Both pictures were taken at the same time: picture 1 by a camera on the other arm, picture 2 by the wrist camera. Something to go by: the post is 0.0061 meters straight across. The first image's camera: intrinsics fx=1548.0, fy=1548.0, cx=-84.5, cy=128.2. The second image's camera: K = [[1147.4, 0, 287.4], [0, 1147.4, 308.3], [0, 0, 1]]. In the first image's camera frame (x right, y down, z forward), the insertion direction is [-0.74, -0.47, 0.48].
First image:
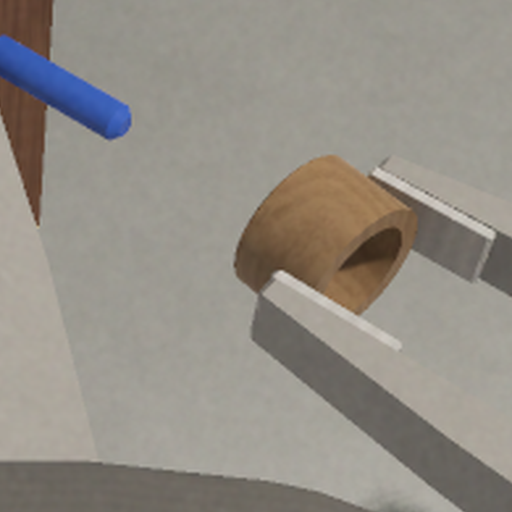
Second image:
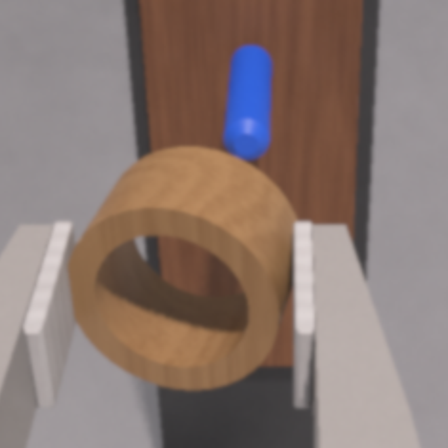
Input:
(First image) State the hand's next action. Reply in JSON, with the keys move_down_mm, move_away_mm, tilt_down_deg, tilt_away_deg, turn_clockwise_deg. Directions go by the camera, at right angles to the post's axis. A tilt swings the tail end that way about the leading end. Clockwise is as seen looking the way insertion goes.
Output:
{"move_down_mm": 0.5, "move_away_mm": 6.3, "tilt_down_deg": -8, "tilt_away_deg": 8, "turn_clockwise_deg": 0}
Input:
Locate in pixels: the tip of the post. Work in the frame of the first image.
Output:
(125, 127)
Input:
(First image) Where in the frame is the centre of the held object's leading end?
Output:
(289, 218)
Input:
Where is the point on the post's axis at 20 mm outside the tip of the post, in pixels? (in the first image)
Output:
(235, 191)
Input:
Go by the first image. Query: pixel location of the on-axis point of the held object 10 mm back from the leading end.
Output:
(344, 262)
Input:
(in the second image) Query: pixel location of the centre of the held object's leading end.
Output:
(203, 236)
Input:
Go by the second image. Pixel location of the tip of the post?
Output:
(246, 144)
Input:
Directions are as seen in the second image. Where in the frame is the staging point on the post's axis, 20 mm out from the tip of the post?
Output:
(241, 223)
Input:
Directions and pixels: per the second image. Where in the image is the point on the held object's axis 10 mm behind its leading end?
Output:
(179, 287)
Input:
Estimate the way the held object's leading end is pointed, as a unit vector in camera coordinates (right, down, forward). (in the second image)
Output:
[0.19, -0.57, 0.80]
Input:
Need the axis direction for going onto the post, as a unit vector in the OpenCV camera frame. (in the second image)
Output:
[0.00, -0.59, 0.81]
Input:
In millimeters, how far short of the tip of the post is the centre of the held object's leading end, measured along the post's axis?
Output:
31 mm
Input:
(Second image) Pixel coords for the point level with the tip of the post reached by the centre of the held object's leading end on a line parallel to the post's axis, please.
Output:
(217, 109)
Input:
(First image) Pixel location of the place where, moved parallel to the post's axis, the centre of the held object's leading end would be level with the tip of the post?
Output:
(113, 116)
